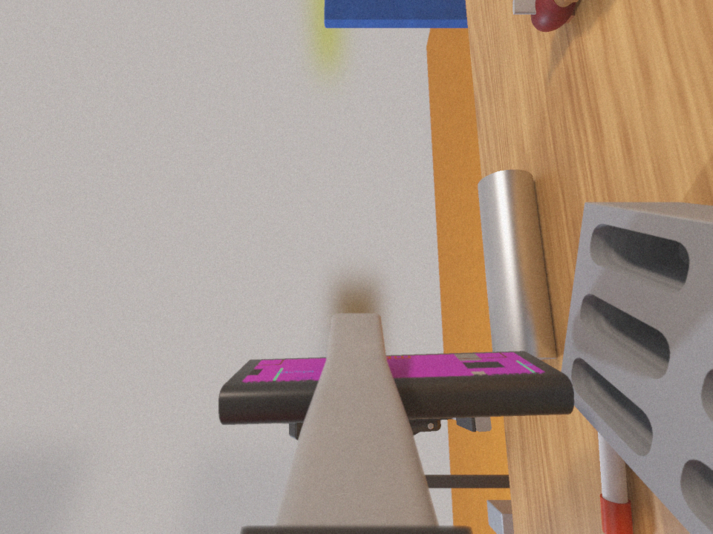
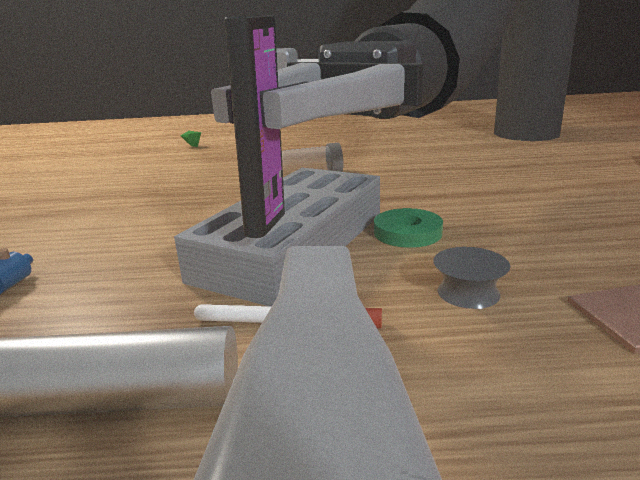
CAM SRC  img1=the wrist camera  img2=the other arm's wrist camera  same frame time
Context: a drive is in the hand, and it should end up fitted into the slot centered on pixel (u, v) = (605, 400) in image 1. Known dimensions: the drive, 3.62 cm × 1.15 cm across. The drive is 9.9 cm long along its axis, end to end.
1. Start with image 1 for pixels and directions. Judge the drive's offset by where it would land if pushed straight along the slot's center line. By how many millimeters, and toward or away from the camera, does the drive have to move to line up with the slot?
11.6 mm toward the camera.

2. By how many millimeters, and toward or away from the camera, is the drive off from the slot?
11.6 mm away from the camera.

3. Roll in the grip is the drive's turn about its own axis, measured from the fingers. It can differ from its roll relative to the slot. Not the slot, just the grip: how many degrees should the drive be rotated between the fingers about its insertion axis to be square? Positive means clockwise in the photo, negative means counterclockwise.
20°

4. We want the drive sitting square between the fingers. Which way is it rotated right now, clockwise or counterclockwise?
Right now it's rotated counterclockwise, by 20°.

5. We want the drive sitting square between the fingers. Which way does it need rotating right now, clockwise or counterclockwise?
It needs rotating clockwise, by 20°.

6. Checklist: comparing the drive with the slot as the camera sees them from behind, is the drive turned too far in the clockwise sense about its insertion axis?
No

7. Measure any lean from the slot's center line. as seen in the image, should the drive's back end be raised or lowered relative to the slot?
it should be raised.

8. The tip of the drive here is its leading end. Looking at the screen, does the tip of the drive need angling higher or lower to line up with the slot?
Lower

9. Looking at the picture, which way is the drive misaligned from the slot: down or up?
Up

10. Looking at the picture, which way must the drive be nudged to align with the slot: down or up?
Down

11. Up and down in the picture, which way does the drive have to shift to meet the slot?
Down
